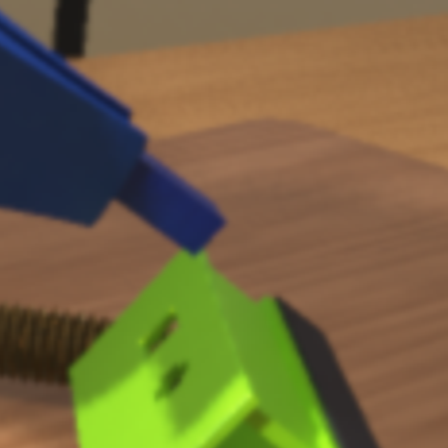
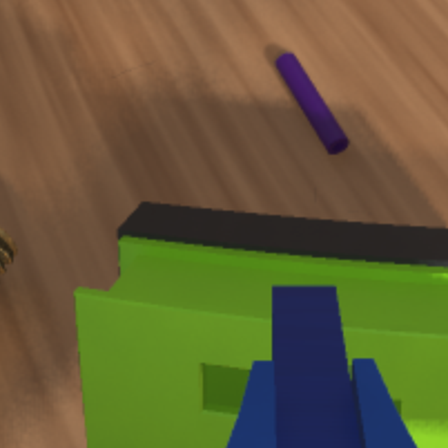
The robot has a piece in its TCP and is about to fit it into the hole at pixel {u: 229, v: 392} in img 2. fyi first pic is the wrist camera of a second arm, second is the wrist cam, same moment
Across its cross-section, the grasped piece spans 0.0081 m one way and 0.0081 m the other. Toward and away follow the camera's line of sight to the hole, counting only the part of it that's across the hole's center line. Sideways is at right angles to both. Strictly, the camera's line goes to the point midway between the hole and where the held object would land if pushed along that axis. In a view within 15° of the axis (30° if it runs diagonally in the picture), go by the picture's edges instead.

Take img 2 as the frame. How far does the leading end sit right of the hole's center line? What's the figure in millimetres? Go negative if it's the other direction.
5.0
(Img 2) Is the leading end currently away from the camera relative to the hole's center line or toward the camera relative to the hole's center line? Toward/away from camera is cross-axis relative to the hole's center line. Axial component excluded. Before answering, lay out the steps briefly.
Img 2: leading end at (303, 312), hole at (229, 392)
Img 1: leading end at (205, 230), hole at (158, 334)
Let g be the gap along the axis, d the offset away from img 2's camera, and s the offset to the right in img 2
s ≈ 5.0 mm
In img 2 it looks -13.5 mm out along the axis: 0.6 g + 0.8 d - 0.02 s = -13.5
In img 1 it looks 5.1 mm out along the axis: 0.94 g + 0.18 d - 0.28 s = 5.1
Solving: g = 11.8 mm, d = -25.6 mm
So: Toward
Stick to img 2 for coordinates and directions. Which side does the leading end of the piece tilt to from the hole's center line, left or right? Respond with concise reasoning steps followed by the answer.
Leading end at (303, 312)
20 mm back along its center line: (310, 398)
If it were straight, that would be at (270, 396)
The difference has a component of 37.6 px right
At about 9.02 px/mm, that's 37.6 / 9.02 = 4.2 mm
Its tail end leans asin(4.2 / 20) = 12° that way, so its leading end points left
So: Left
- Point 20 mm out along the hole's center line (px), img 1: (79, 272)
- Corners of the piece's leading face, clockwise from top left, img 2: (271, 285), (335, 284), (334, 338), (271, 339)
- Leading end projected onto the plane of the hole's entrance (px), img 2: (318, 272)
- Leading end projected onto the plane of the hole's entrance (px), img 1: (254, 270)
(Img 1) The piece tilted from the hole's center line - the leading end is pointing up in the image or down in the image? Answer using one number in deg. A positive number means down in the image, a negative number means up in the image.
-3
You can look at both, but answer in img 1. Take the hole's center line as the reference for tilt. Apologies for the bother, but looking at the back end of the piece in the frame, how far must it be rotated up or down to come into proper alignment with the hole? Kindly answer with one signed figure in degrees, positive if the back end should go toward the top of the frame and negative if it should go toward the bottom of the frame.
+3°
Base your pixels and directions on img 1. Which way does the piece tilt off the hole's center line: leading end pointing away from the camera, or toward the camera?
Away
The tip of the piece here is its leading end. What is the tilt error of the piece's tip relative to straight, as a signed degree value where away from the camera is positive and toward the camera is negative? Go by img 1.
+12°
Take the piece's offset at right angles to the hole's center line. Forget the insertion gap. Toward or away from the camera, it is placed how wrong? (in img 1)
Too much toward the camera
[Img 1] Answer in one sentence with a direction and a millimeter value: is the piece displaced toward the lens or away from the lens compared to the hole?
It is displaced 17.5 mm toward the lens.
